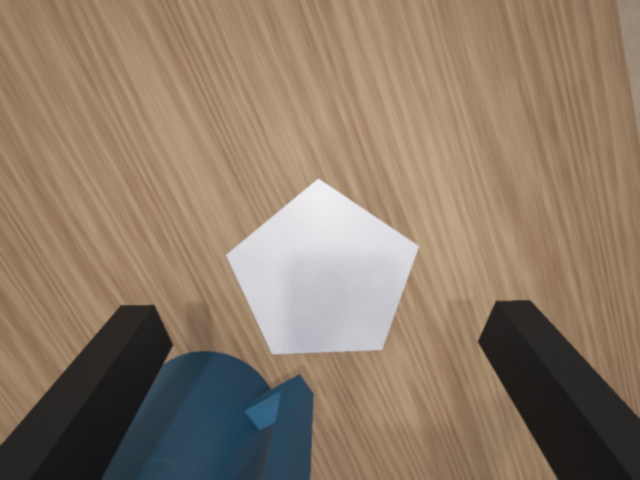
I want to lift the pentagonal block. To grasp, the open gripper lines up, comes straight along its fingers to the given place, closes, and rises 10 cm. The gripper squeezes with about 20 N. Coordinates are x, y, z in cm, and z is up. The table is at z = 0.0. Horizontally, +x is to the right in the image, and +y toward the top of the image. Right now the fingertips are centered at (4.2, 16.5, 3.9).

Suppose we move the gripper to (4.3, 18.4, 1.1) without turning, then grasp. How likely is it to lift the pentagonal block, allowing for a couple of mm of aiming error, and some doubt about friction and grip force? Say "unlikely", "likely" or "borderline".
likely

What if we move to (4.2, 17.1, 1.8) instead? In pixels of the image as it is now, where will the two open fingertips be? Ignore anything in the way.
(193, 283) and (455, 279)

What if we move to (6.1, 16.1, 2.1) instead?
(236, 309) and (501, 305)
